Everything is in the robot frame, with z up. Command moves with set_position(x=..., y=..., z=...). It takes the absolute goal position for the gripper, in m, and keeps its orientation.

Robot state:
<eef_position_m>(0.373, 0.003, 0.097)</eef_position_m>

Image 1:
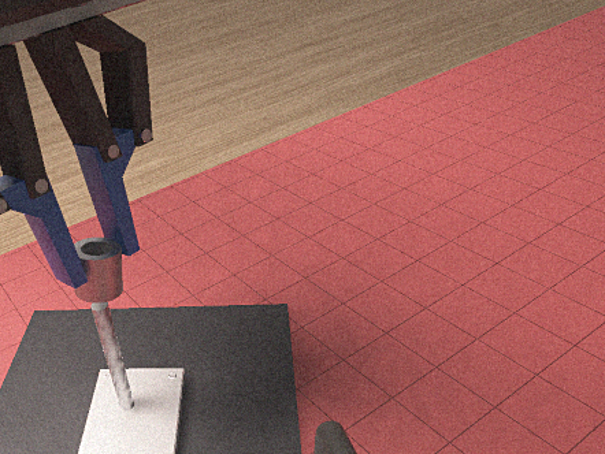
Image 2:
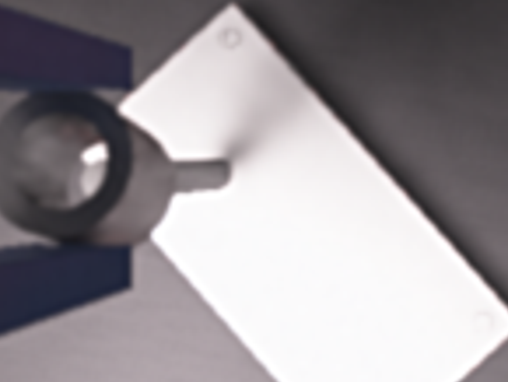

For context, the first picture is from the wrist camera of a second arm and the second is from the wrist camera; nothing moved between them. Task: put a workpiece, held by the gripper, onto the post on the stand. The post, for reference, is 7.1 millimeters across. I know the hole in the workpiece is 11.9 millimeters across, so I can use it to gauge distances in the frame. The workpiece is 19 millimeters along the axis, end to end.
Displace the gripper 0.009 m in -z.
set_position(x=0.373, y=0.003, z=0.088)
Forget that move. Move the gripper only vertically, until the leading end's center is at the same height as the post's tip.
set_position(x=0.373, y=0.003, z=0.087)
